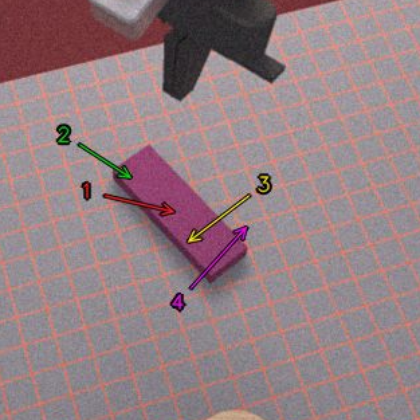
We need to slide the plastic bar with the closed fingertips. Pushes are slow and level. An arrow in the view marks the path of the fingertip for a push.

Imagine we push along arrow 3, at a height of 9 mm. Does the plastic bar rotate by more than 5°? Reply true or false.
true

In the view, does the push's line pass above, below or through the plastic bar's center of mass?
Below it

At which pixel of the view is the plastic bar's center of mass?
(178, 212)

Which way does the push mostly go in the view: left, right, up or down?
left

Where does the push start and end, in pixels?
From (249, 195) to (189, 241)
